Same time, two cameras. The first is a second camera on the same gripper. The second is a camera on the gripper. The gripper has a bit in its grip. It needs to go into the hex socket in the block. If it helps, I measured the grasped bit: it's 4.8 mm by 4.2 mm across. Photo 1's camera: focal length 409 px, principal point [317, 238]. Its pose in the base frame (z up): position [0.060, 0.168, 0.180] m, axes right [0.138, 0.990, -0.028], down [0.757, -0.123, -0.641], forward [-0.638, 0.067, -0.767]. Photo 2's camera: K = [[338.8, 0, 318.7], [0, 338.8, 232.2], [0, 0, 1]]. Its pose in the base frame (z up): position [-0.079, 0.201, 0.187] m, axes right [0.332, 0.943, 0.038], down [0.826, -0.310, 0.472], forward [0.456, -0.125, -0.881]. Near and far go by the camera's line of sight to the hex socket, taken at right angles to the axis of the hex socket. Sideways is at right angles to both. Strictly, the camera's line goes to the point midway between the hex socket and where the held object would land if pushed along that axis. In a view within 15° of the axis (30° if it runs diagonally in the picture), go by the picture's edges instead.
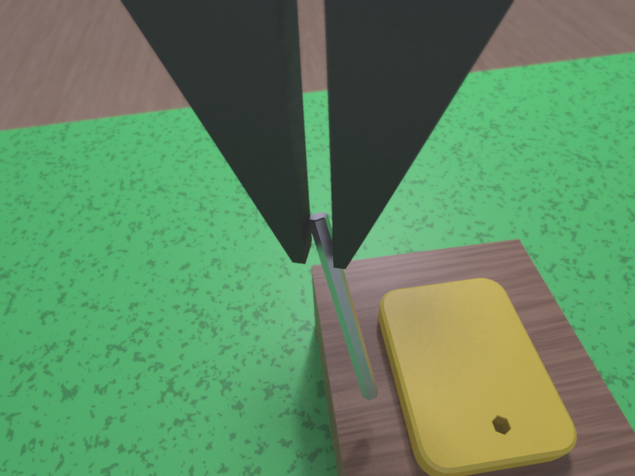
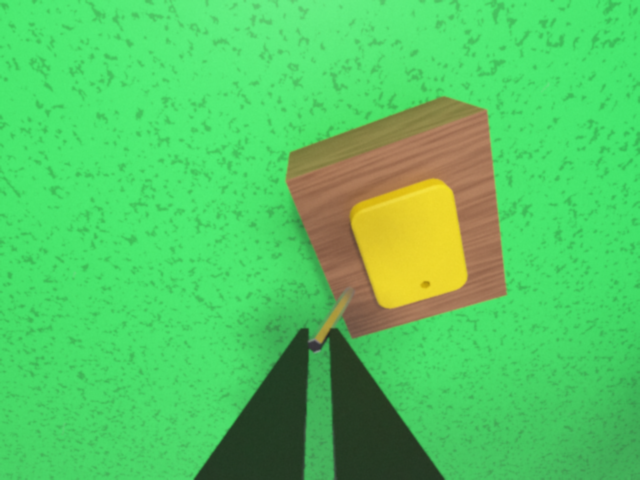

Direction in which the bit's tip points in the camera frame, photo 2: [0.28, -0.13, 0.95]
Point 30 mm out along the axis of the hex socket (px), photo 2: [448, 329]
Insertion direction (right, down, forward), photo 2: [-0.04, -0.47, 0.88]
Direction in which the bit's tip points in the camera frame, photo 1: [0.26, 0.87, 0.43]
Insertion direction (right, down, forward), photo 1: [0.03, 0.64, 0.77]
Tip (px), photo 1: [370, 394]
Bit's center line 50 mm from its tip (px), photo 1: [326, 245]
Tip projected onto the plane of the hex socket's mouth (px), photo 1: [369, 398]
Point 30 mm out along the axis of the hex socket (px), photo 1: [544, 386]
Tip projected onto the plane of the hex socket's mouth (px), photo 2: [349, 286]
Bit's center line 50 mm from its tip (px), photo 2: [321, 335]
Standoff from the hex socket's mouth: 3.6 mm
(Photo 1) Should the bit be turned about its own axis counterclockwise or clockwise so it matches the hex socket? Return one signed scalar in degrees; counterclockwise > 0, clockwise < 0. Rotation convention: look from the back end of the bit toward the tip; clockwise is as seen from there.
20
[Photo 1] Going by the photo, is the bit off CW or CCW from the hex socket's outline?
It's off 20° CW.
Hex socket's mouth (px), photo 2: [425, 285]
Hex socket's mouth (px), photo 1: [501, 425]
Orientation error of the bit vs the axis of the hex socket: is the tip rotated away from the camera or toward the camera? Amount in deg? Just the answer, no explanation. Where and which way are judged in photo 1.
Toward, 10°
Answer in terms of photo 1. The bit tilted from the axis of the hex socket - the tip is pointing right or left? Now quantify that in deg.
Right, 26°
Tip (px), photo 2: [350, 291]
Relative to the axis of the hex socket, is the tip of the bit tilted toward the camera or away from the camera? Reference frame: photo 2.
Away
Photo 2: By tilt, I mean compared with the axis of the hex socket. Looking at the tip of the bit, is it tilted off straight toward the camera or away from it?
Away
